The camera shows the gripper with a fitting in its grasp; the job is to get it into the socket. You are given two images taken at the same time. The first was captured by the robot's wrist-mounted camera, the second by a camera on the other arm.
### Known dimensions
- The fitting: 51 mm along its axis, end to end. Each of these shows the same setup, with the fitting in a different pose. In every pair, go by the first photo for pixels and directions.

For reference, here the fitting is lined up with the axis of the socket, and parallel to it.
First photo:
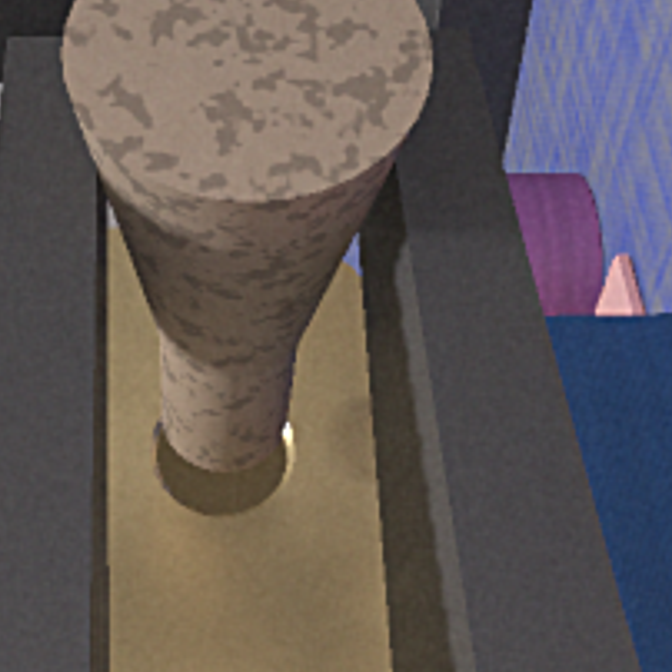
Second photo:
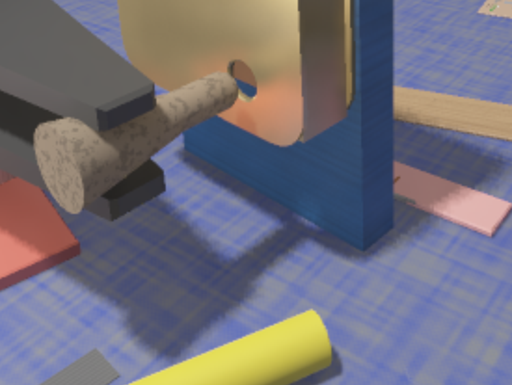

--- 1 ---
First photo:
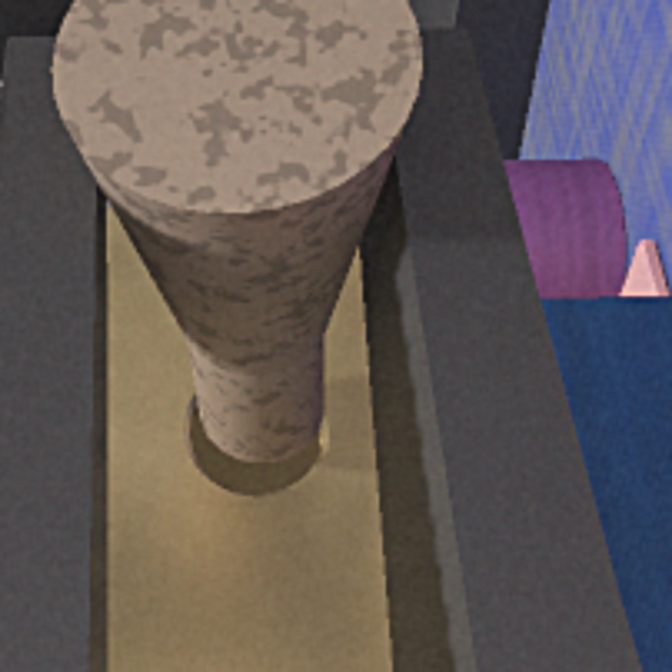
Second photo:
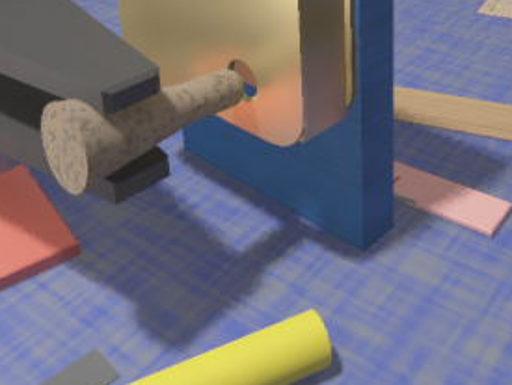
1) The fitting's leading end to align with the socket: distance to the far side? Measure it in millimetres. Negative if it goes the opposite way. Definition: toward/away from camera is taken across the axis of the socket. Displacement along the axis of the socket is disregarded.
-0.1
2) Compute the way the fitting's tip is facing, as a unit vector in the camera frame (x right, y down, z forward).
[0.11, 0.53, 0.84]

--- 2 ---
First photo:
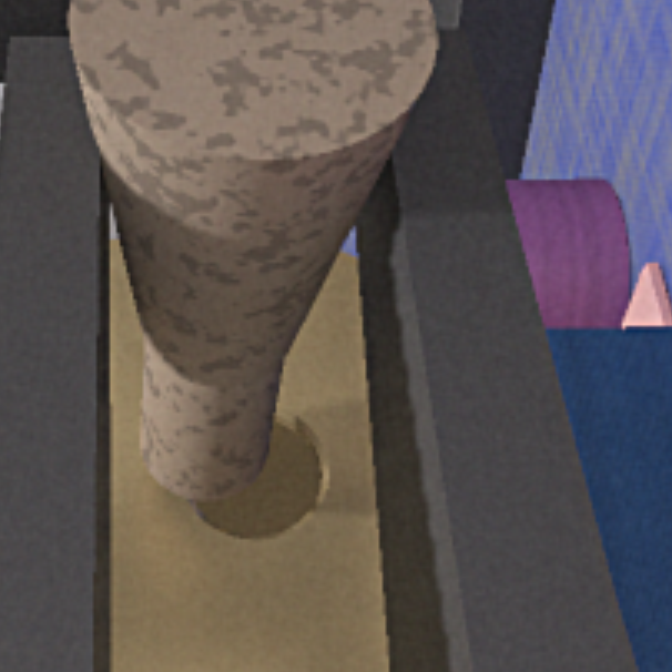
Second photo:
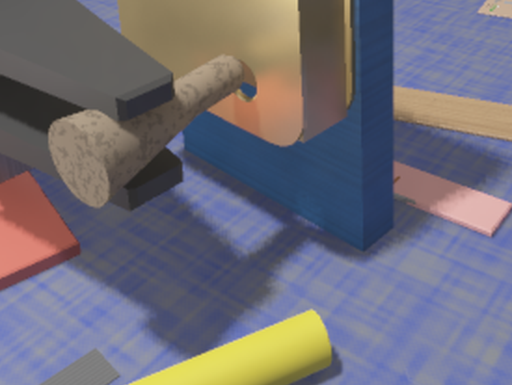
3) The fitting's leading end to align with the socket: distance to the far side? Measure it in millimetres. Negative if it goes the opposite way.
+0.5
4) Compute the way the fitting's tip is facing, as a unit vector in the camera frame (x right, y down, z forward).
[-0.02, 0.63, 0.78]

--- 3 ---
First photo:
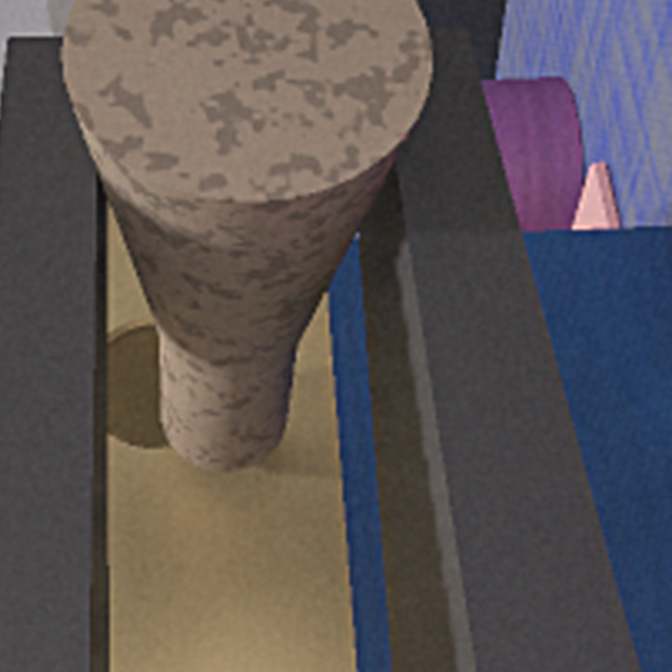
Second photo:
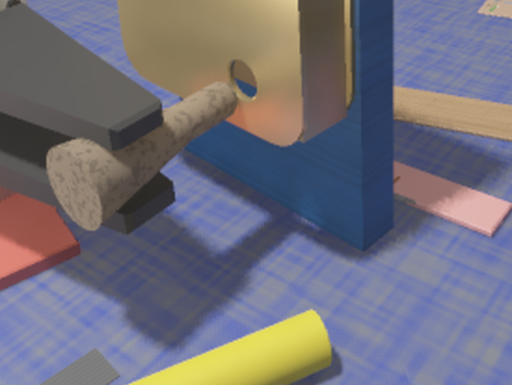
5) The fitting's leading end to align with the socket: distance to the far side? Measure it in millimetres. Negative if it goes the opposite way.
+5.3
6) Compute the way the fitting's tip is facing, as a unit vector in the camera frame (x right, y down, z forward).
[0.03, 0.55, 0.83]

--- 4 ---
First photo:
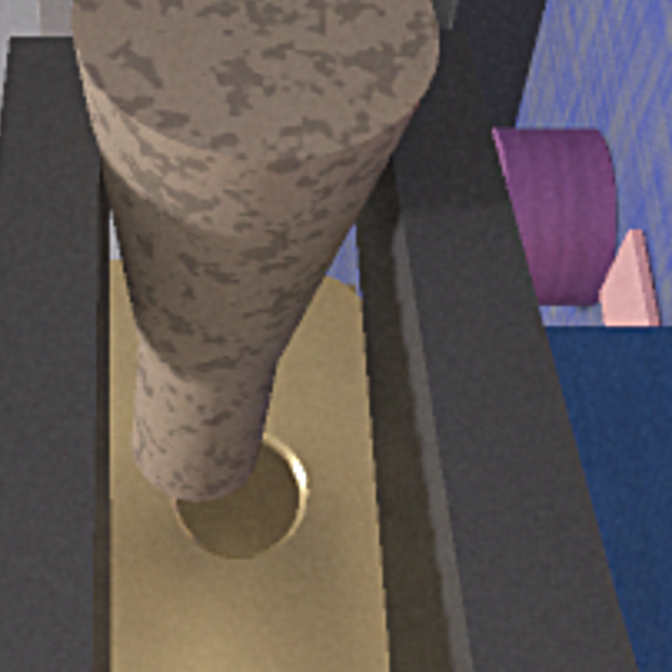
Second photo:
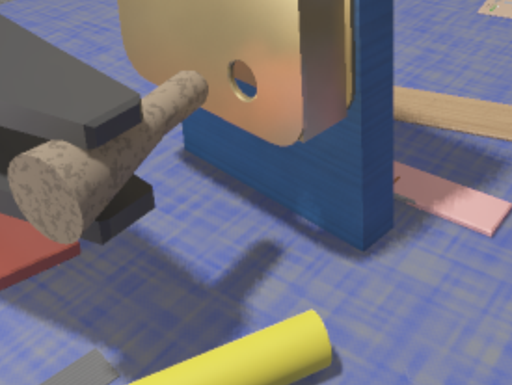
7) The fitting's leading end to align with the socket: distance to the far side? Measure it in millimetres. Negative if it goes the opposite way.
+1.7
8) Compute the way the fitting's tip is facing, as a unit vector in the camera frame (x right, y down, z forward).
[-0.04, 0.63, 0.78]

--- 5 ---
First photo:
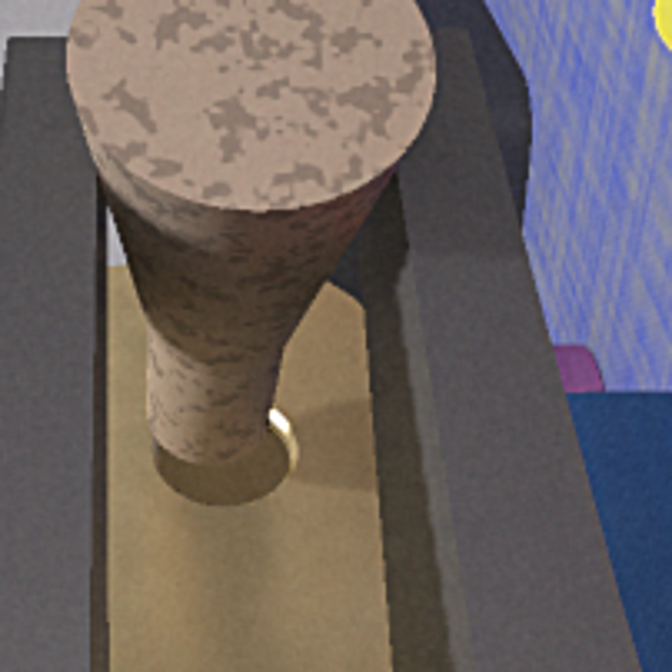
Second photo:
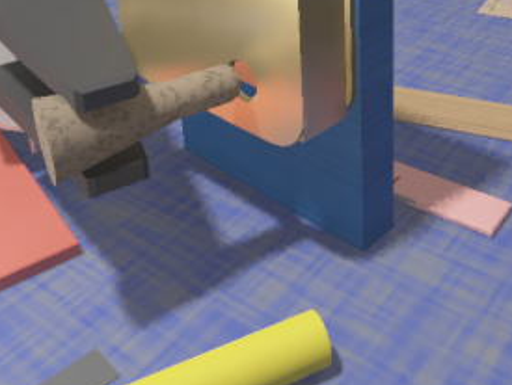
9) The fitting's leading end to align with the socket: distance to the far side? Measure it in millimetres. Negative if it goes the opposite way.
-0.5
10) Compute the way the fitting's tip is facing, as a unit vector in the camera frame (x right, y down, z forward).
[-0.01, 0.53, 0.85]
